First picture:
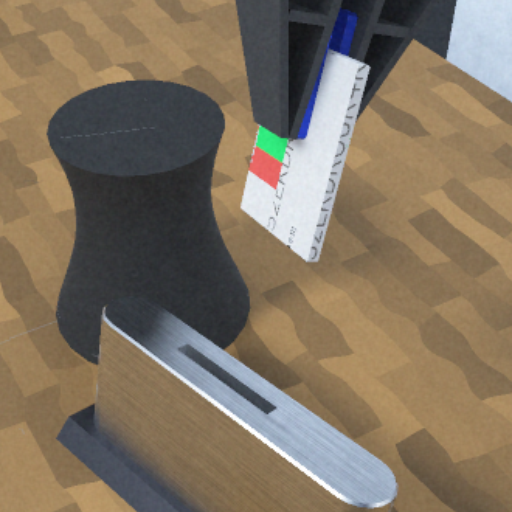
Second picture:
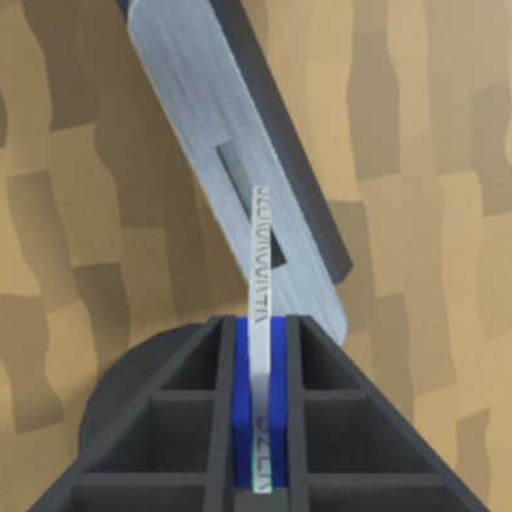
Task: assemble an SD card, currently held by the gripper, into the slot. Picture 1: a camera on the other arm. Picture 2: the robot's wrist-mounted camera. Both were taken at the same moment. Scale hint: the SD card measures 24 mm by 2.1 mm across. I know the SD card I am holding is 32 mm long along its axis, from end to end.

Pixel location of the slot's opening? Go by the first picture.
[225, 377]

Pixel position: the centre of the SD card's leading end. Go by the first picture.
[276, 234]

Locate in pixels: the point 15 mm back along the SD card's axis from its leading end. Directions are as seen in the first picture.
[296, 150]

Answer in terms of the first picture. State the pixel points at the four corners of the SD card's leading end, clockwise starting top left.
[240, 208], [250, 209], [317, 262], [307, 262]

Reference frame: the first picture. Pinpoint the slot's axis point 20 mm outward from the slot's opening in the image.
[240, 294]

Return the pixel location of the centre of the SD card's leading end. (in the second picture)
[262, 264]

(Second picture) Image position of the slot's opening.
[252, 206]

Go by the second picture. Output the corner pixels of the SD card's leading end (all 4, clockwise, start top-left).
[252, 185], [268, 185], [271, 335], [256, 335]

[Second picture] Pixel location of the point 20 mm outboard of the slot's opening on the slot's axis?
[265, 250]

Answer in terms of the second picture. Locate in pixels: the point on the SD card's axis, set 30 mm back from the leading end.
[260, 401]

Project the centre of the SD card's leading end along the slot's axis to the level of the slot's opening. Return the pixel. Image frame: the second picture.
[239, 182]

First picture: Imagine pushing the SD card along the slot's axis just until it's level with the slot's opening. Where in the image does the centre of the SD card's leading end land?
[244, 390]

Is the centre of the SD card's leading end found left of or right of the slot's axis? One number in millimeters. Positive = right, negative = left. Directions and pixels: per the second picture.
-1

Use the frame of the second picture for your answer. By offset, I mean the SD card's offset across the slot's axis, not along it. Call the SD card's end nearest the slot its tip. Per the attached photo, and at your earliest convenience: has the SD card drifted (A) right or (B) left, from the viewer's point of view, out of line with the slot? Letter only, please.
B

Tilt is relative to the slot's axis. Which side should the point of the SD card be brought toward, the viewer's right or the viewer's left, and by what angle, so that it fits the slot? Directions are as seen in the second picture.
The viewer's left, 8.4°

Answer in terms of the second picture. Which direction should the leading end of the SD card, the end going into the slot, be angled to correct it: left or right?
left

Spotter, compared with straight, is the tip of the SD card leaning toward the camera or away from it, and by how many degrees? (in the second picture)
Toward the camera, 5.3°

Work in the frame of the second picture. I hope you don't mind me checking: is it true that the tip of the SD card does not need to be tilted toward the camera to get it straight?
Yes

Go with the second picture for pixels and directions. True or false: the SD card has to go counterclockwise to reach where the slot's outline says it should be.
True.

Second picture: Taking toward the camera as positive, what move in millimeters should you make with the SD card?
-5 mm
